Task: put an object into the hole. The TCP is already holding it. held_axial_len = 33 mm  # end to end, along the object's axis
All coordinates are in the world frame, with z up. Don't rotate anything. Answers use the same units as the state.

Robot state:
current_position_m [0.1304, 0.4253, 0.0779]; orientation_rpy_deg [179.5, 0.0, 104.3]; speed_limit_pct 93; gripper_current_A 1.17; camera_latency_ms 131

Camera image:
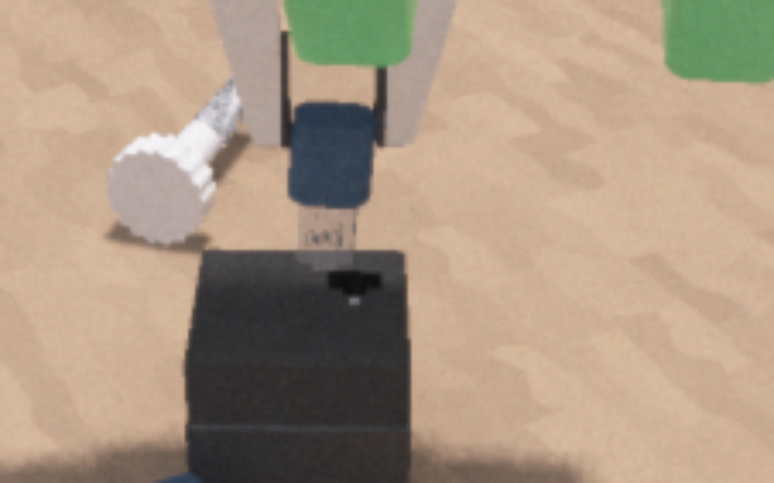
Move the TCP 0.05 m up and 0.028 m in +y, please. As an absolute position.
[0.1304, 0.4533, 0.1279]
